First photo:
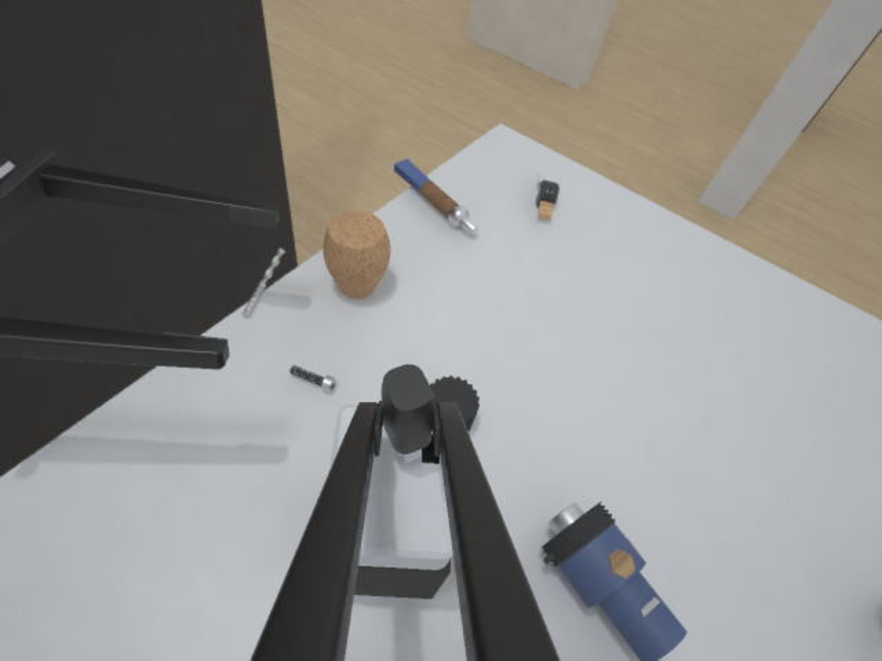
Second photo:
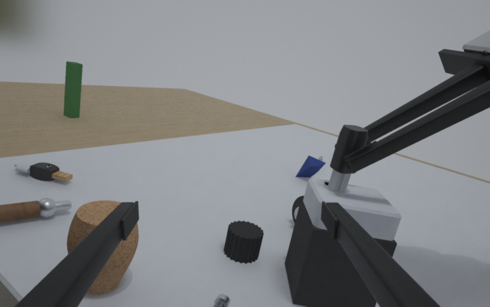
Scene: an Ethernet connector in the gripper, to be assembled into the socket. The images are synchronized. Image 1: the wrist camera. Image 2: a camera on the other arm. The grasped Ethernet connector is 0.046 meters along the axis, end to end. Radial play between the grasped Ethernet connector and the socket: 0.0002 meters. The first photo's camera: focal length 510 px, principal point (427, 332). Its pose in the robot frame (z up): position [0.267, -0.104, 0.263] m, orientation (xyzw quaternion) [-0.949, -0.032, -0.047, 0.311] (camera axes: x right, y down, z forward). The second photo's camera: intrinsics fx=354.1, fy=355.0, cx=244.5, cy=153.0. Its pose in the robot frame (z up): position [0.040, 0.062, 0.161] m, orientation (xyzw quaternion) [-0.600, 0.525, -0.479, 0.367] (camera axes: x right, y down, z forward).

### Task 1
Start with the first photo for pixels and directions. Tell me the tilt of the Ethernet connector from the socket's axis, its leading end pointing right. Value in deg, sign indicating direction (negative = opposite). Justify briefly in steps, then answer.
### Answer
Leading end at (407, 447)
30 mm back along its center line: (407, 410)
If it were straight, that would be at (414, 410)
The difference has a component of 6.6 px left
At about 2.98 px/mm, that's 6.6 / 2.98 = 2.2 mm
Its top leans asin(2.2 / 30) = 4° that way, so its leading end points right
Answer: 4
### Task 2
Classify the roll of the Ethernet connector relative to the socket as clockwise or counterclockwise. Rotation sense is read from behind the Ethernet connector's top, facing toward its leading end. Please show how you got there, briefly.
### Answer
Across its leading end, its midline runs from (396, 451) to (417, 442)
Matched to the socket, that would run from (395, 446) to (418, 447)
So it's rolled about 27° counterclockwise
Answer: Counterclockwise
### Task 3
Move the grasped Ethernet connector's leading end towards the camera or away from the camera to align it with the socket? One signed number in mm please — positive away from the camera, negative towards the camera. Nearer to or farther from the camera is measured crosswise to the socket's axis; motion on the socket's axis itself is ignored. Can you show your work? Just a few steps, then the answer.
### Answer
The first photo: leading end at (407, 447), socket at (431, 448)
The second photo: leading end at (336, 188), socket at (332, 184)
Let g be the gap along the axis, d the offset away from the first photo's camera, and s the offset to the right in the first photo
s ≈ -9.1 mm
In the first photo it looks -2.1 mm out along the axis: 0.41 g + 0.91 d + 0.05 s = -2.1
In the second photo it looks -1.7 mm out along the axis: 0.95 g - 0.05 d + 0.3 s = -1.7
Solving: g = 1.0 mm, d = -2.2 mm
Answer: 2.2
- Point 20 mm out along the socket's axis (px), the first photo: (437, 425)
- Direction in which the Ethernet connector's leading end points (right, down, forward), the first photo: [-0.04, 0.59, 0.80]
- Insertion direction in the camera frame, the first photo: [-0.11, 0.59, 0.80]
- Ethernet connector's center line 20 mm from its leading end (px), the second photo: (344, 163)
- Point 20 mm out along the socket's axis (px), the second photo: (339, 159)
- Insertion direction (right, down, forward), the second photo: [-0.19, 0.94, 0.27]
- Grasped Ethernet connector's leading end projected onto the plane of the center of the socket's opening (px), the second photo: (336, 189)
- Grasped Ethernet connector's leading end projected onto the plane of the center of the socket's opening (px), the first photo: (407, 448)
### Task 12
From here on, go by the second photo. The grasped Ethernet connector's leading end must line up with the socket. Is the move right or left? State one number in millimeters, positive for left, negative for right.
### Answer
3.6
